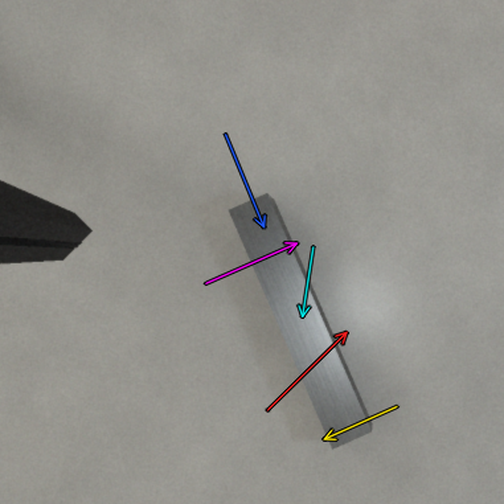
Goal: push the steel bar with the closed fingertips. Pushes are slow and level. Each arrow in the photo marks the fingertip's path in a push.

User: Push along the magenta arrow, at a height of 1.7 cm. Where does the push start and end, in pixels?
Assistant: From (205, 283) to (296, 243)

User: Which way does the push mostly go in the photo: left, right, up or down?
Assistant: right

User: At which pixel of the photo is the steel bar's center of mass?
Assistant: (302, 319)

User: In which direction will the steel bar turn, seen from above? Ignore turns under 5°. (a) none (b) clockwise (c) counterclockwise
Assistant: b
